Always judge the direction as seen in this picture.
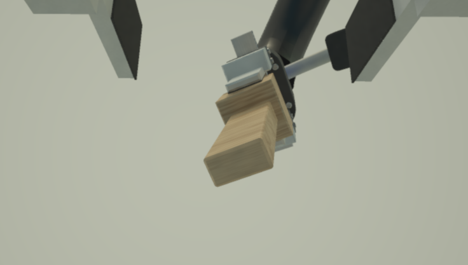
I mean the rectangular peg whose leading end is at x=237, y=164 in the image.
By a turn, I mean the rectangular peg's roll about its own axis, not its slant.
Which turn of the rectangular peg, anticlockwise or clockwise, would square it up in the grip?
clockwise
